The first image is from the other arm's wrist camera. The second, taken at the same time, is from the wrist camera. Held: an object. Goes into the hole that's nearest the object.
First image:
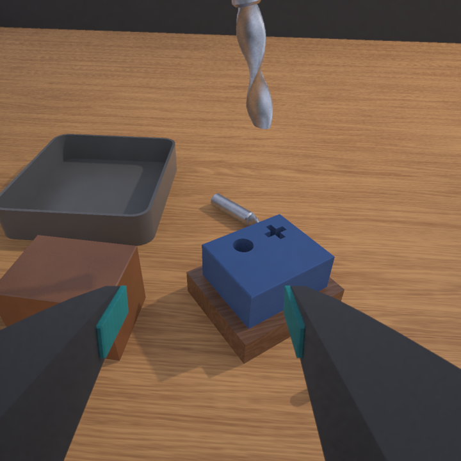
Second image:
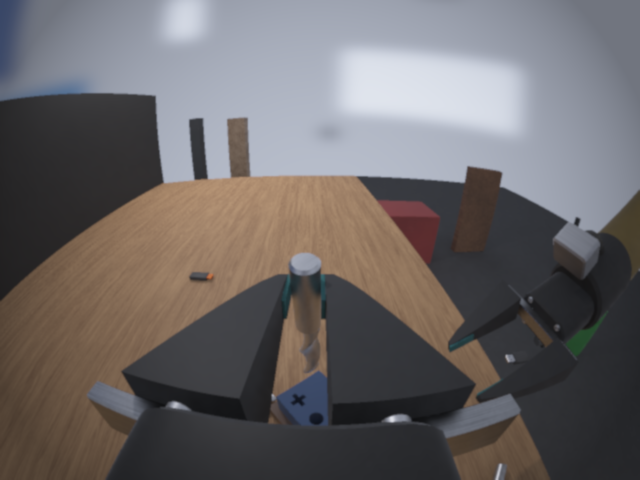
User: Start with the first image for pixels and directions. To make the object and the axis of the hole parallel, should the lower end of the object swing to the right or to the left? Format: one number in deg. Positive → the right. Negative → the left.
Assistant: -11
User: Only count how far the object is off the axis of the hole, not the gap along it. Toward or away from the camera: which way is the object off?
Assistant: Away from the camera
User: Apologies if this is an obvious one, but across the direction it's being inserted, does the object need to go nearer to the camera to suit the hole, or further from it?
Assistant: nearer
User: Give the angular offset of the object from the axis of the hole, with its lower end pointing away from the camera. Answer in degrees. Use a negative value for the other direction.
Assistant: -1
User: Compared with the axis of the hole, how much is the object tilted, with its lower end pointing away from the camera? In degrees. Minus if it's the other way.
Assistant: -1
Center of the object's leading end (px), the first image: [261, 125]
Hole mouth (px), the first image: [243, 245]
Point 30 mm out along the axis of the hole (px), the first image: [245, 203]
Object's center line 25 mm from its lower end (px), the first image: [255, 71]
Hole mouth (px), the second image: [316, 418]
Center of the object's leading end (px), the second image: [311, 367]
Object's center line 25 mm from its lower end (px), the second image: [309, 349]
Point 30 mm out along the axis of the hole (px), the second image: [316, 403]
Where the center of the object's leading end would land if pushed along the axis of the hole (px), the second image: [312, 413]
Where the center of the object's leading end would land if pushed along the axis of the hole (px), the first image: [252, 242]
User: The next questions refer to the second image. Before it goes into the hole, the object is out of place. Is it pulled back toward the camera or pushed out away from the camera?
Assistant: Pushed out
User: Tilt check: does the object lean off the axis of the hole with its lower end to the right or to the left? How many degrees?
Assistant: 1 degree right
